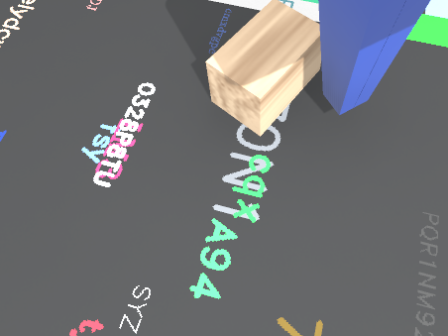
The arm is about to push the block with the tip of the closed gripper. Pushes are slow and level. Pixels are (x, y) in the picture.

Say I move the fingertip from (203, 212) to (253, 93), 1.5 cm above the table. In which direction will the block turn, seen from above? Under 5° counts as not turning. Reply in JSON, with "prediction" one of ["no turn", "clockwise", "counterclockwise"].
{"prediction": "no turn"}

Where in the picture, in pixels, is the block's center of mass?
(267, 65)

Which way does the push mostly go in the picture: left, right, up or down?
up
